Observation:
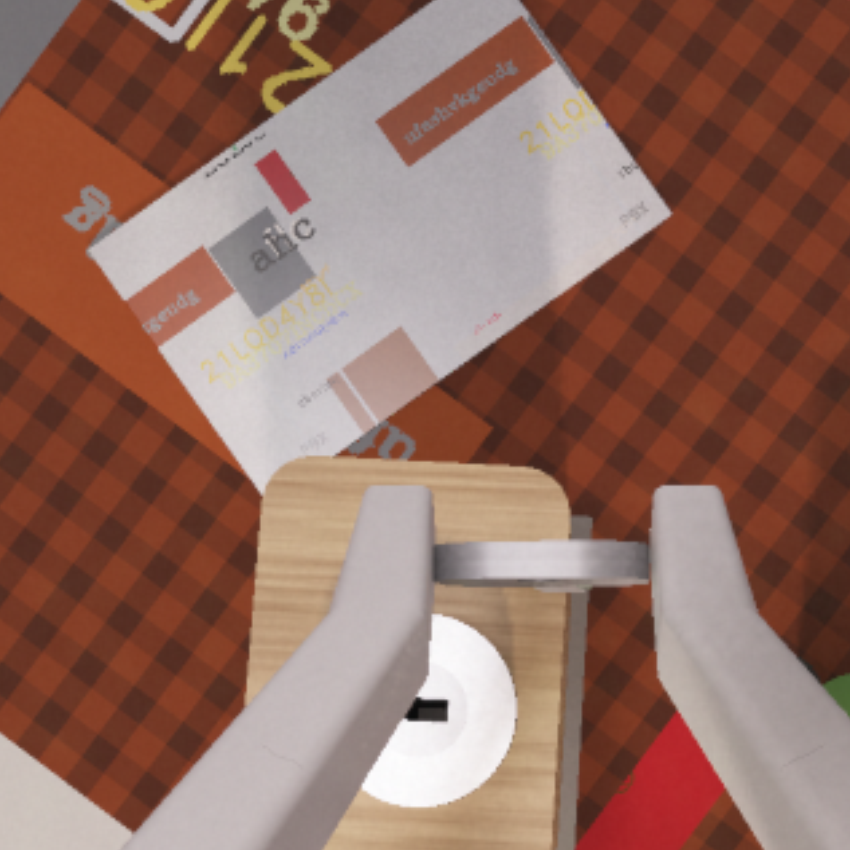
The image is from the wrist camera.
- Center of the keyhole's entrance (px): (419, 709)
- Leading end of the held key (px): (572, 583)
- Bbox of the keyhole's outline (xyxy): [390, 696, 448, 722]
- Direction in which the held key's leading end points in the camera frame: [0.08, 0.04, 1.00]
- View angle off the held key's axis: 5 deg
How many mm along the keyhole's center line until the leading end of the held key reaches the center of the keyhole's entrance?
Unclear from nearly end-on: probably 8 to 29 mm. A side view would help.
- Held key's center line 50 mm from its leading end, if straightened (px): (568, 516)
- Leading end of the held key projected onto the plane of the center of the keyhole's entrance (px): (572, 593)
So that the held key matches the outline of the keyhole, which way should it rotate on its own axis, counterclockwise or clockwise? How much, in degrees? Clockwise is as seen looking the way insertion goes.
Clockwise, 3 deg
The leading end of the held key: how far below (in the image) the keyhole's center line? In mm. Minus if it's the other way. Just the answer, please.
-15.5
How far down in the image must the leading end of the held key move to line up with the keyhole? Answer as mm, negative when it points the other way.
+15.5
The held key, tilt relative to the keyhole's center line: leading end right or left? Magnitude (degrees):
Right, 3 deg
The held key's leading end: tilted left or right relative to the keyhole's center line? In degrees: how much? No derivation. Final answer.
Right, 3 deg
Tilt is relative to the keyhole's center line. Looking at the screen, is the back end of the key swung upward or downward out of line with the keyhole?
downward
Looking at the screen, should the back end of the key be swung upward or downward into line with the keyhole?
upward
